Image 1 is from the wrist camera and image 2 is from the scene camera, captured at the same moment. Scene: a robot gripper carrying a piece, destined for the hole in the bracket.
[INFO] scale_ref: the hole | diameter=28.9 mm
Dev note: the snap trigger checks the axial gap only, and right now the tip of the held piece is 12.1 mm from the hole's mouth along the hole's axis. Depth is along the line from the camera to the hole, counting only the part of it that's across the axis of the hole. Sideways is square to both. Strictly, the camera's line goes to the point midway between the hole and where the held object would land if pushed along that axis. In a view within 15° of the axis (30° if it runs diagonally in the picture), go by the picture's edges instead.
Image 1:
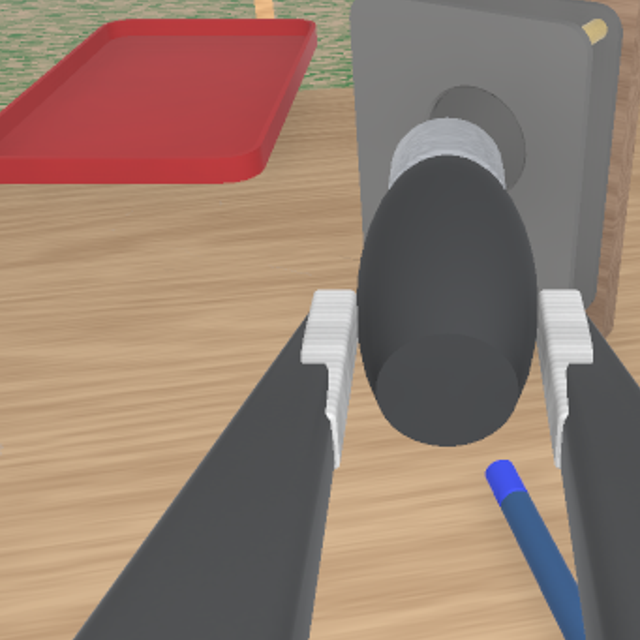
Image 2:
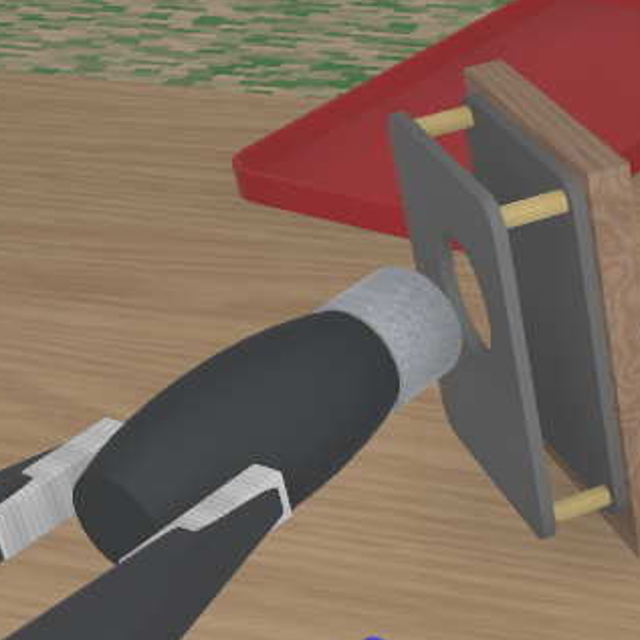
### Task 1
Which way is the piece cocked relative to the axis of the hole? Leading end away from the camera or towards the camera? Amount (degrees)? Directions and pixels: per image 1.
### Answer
25° away
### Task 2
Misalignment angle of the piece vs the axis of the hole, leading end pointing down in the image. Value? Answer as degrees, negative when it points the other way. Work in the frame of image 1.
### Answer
-19
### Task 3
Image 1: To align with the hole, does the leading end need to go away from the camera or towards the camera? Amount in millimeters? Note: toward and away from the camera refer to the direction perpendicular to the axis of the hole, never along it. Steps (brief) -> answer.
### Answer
Image 1: leading end at [447, 168], hole at [473, 143]
Image 2: leading end at [415, 319], hole at [464, 295]
Let g be the gap along the axis, d the offset away from image 1's camera, and s the offset downward in image 1
s ≈ 1.5 mm
In image 1 it looks 8.8 mm out along the axis: 0.6 g + 0.8 d = 8.8
In image 2 it looks 12.2 mm out along the axis: 0.97 g + 0.24 d - 0.05 s = 12.2
Solving: g = 12.2 mm, d = 1.9 mm
Final answer: 1.9 mm towards
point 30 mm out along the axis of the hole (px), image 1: [409, 187]
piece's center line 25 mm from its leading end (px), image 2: [342, 369]
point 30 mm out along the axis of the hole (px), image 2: [338, 333]
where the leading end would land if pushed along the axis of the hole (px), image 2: [465, 303]
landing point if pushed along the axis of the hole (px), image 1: [471, 152]
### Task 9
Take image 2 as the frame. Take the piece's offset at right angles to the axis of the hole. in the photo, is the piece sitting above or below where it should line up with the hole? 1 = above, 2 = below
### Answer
2
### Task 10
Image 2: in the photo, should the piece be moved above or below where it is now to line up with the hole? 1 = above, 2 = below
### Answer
1
